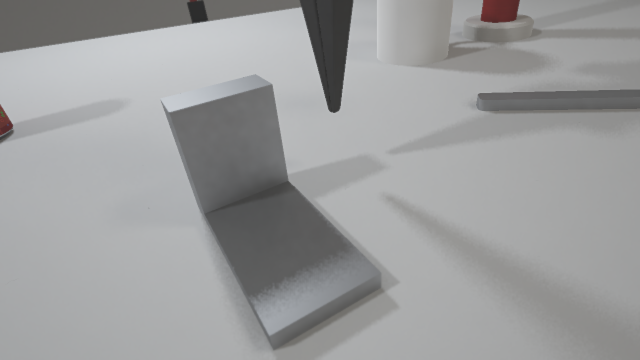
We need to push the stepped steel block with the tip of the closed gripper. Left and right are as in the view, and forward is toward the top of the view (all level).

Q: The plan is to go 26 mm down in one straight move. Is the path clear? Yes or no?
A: Yes
